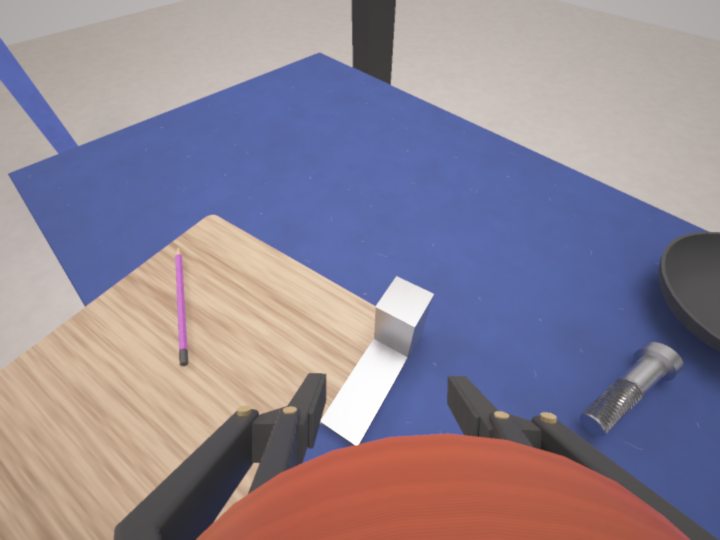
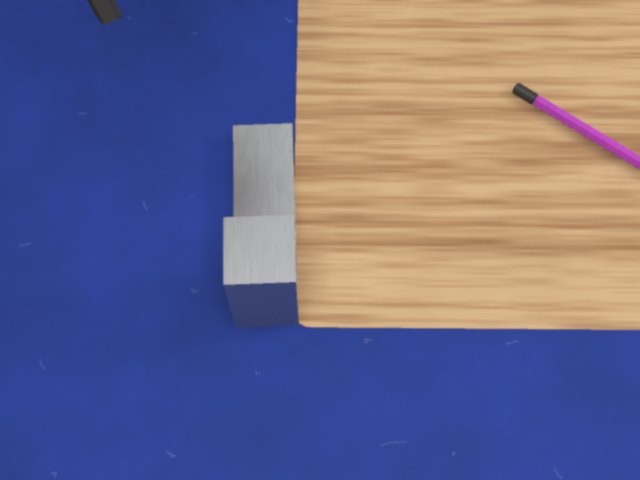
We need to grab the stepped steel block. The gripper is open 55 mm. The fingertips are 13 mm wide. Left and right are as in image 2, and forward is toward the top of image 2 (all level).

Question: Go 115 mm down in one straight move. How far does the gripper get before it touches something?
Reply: All the way
